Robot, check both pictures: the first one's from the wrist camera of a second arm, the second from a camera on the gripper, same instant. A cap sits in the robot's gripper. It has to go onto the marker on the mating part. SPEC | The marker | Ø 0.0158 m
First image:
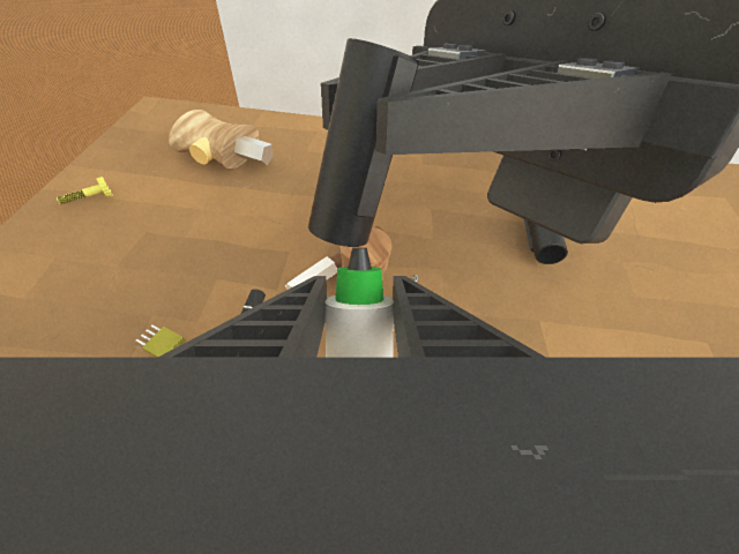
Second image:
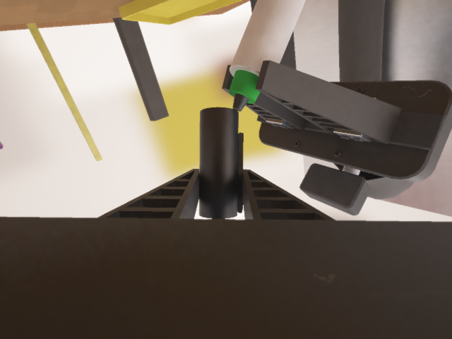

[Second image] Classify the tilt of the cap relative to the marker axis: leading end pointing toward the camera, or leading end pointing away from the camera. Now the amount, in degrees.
away, 3 deg
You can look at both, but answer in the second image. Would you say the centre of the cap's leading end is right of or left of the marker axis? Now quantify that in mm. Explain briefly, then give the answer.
Leading end at [219, 112], marker at [236, 109]
Gap along the axis ≈ 4.1 mm
Pushed straight on, it lands at [222, 104]
Its miss has a component of 15.2 px left
Scale that way ≈ 1.95 px/mm
Offset = 15.2 / 1.95 = 7.8 mm
Answer: left, 7.8 mm
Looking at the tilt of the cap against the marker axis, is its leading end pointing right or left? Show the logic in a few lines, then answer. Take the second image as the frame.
Leading end at [219, 112]
50 mm back along its center line: [218, 207]
If it were straight, that would be at [183, 200]
The difference has a component of 35.2 px right
At about 1.9 px/mm, that's 35.2 / 1.9 = 18.5 mm
Its tail end leans asin(18.5 / 50) = 22° that way, so its leading end points left
Answer: left
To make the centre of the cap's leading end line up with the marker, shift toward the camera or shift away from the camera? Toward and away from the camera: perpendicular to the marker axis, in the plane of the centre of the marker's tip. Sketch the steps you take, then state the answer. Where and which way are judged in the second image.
The second image: leading end at [219, 112], marker at [236, 109]
The first image: leading end at [338, 234], marker at [359, 248]
Let g be the gap along the axis, d the offset away from the second image's camera, and s the offset to the right in the second image
s ≈ -7.8 mm
In the second image it looks 4.7 mm out along the axis: 0.97 g + 0.23 d + 0.01 s = 4.7
In the first image it looks -7.0 mm across the axis (right is positive): -0.82 d + 0.57 s = -7.0
Solving: g = 4.2 mm, d = 3.1 mm
Answer: toward
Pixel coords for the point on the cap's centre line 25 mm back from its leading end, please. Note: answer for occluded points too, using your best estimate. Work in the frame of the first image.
[357, 157]
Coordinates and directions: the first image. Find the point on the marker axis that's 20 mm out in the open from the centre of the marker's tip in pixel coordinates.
[359, 183]
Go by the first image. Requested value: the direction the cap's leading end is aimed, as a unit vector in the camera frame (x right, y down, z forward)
[-0.26, 0.87, 0.41]
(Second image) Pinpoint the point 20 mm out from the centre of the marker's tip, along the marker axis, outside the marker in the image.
[221, 145]
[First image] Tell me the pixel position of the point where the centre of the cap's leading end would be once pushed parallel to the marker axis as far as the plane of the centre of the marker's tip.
[338, 246]
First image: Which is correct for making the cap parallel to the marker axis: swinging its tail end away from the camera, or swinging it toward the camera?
away
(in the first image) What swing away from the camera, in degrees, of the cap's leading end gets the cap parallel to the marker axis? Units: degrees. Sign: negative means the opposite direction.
-17
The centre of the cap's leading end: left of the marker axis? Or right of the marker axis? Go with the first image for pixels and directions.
left
